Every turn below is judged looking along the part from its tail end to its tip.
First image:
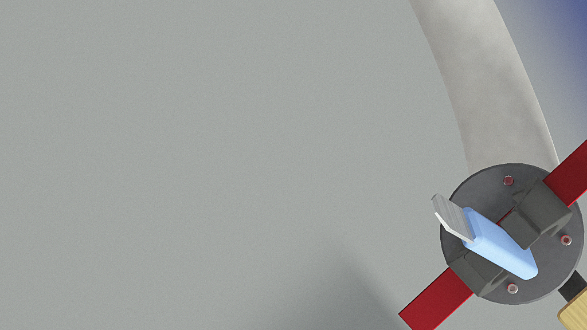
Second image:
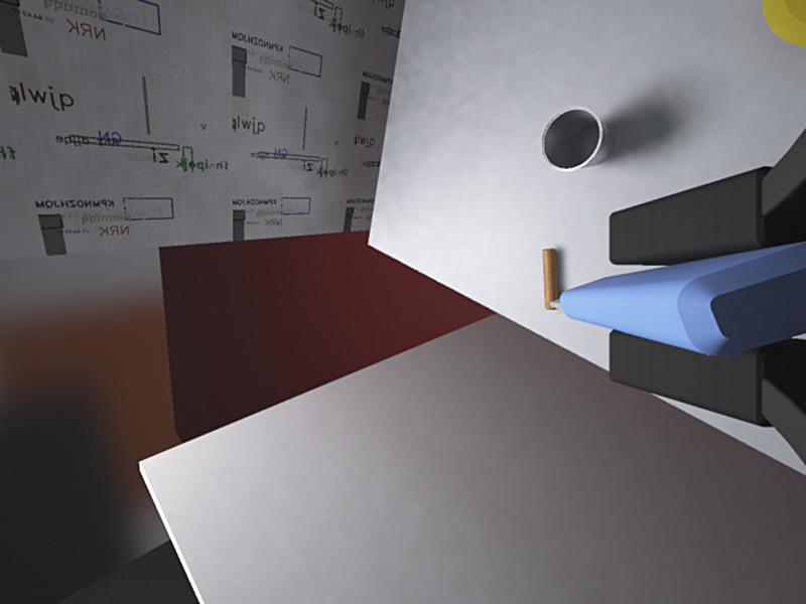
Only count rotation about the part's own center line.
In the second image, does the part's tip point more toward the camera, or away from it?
Away
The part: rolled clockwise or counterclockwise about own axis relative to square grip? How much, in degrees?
20 deg counterclockwise
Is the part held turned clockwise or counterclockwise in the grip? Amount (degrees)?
20 deg counterclockwise
